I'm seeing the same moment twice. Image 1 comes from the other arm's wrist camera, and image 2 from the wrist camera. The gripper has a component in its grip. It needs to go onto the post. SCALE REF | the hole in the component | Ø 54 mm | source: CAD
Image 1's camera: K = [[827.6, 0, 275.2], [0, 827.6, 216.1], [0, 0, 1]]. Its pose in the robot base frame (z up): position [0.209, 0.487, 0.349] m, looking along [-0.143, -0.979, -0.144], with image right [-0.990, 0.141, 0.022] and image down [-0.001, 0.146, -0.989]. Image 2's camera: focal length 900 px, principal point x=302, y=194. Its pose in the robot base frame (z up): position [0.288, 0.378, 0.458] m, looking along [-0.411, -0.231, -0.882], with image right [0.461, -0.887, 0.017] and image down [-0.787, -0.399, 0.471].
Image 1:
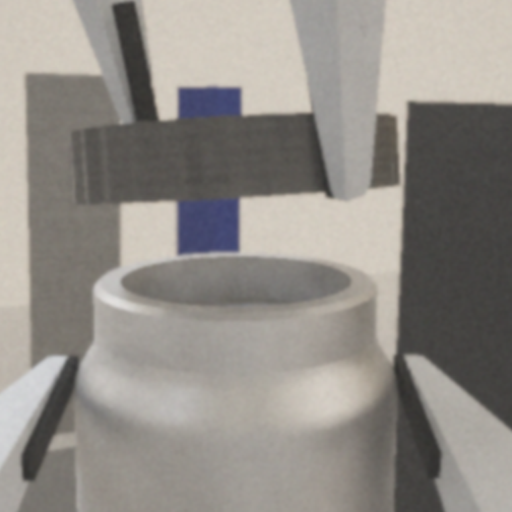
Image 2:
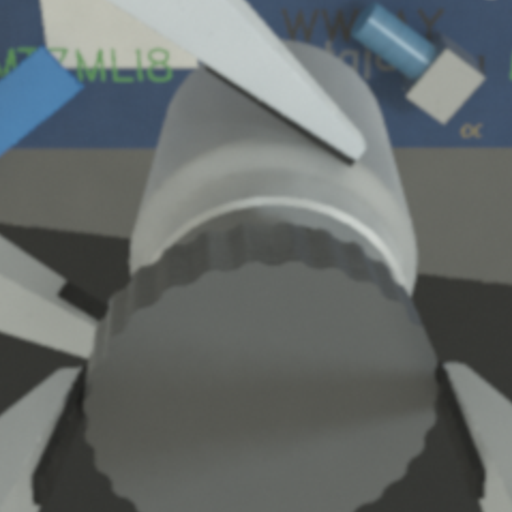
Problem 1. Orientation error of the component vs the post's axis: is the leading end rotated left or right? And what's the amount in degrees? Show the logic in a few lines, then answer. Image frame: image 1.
Leading end at x=237, y=193
10 mm back along its center line: x=234, y=139
If it were straight, that would be at x=237, y=139
The difference has a component of 3.2 px left
At about 5.48 px/mm, that's 3.2 / 5.48 = 0.6 mm
Its tail end leans asin(0.6 / 10) = 3° that way, so its leading end points right
Answer: 3° right
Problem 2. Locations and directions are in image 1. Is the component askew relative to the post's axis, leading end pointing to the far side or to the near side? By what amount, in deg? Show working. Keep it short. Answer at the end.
If it were straight, the component would be seen about 83° from end-on
It's seen about 89° from end-on
Its tail end leans 89 - 83 = 6° to the far side, so its leading end points to the near side
Answer: 6° to the near side
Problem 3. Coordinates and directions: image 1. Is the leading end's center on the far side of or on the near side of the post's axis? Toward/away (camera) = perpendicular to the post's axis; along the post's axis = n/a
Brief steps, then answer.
Image 1: leading end at x=237, y=193, post at x=236, y=278
Image 2: leading end at x=259, y=367, post at x=273, y=319
Let g be the gap along the axis, d the offset away from image 1's camera, and s the offset to the right in image 1
s ≈ 0.2 mm
In image 1 it looks 15.5 mm out along the axis: 0.98 g + 0.22 d = 15.5
In image 2 it looks -2.6 mm across the axis (right is positive): 0.85 d - 0.53 s = -2.6
Solving: g = 16.5 mm, d = -2.9 mm
Answer: near side
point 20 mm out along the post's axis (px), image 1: x=236, y=173
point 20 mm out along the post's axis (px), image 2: x=273, y=386
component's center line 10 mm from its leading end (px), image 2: x=264, y=404
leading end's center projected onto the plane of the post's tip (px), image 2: x=260, y=313
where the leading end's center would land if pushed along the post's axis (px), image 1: x=237, y=281
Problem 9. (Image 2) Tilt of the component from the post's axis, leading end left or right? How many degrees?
6° left
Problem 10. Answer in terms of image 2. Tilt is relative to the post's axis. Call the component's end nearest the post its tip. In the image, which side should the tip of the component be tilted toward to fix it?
Right
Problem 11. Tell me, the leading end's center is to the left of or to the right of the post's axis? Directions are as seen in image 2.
left
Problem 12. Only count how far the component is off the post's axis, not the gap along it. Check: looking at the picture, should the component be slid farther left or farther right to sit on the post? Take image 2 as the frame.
Farther right
